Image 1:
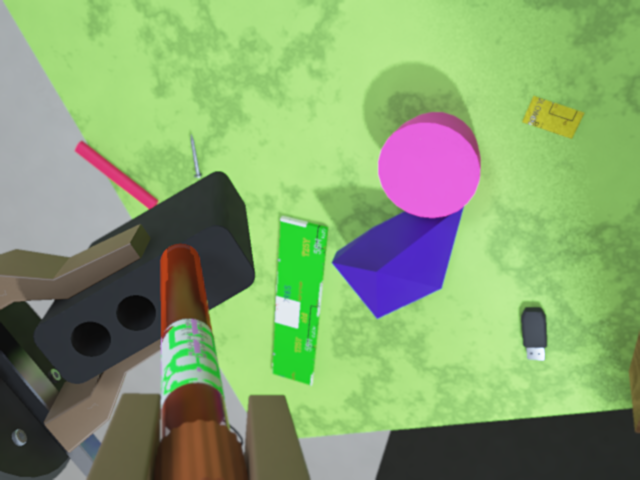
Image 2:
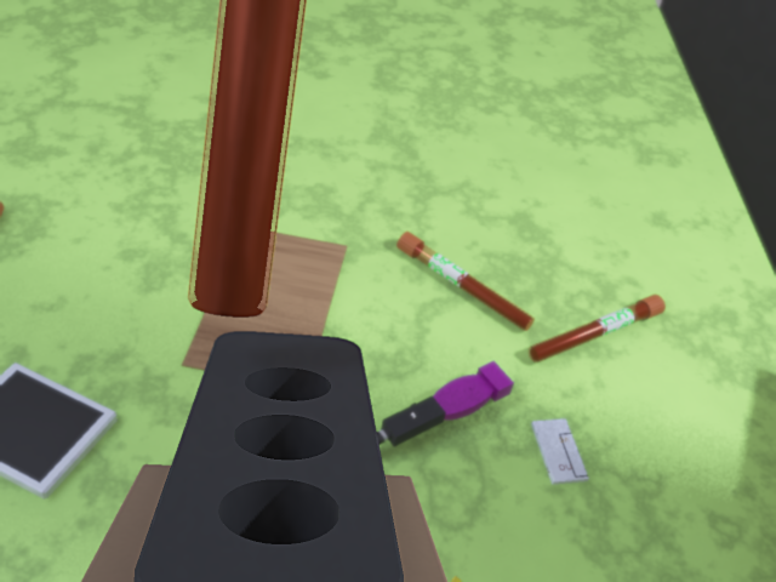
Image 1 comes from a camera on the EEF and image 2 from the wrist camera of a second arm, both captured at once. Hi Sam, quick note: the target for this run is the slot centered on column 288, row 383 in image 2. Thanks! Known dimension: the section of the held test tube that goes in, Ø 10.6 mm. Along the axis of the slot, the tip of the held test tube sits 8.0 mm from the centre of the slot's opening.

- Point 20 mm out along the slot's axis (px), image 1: (177, 314)
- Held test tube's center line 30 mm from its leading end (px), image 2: (254, 81)
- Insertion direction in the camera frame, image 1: [-0.14, -0.29, 0.95]
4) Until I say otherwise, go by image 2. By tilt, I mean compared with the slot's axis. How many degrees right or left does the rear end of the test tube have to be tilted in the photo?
4° left.
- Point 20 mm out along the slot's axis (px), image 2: (299, 235)
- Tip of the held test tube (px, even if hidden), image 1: (180, 260)
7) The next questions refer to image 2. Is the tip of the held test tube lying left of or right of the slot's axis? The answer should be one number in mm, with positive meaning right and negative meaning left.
-9
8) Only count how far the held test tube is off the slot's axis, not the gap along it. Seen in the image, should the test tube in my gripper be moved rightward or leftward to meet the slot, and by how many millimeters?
Rightward, 9 mm
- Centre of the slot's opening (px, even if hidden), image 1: (181, 286)
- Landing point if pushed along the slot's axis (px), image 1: (182, 251)
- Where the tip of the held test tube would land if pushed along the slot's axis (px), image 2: (224, 363)
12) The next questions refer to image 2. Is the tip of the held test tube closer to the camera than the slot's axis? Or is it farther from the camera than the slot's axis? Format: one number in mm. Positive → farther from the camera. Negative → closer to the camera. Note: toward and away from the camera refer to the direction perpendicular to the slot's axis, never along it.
6
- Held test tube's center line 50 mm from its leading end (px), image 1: (187, 343)
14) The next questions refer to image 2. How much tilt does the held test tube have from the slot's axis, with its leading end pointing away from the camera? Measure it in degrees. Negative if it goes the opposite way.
-4
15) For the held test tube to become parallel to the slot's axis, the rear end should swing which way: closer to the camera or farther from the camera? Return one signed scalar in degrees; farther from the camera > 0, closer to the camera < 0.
-4
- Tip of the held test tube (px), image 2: (227, 308)
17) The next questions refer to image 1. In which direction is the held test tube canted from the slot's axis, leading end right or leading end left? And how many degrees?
Left, 5°
